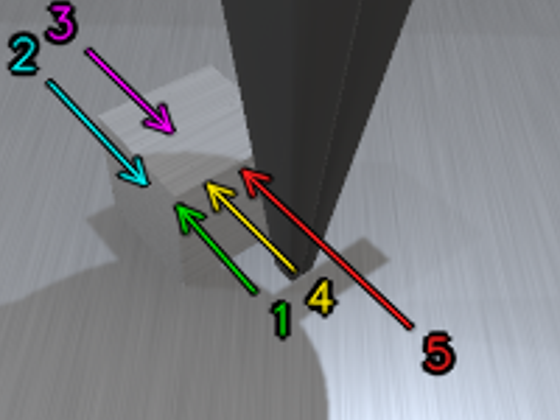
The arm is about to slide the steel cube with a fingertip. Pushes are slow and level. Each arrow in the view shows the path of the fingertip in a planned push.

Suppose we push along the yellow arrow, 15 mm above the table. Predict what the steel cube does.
It slides along with almost no turn.
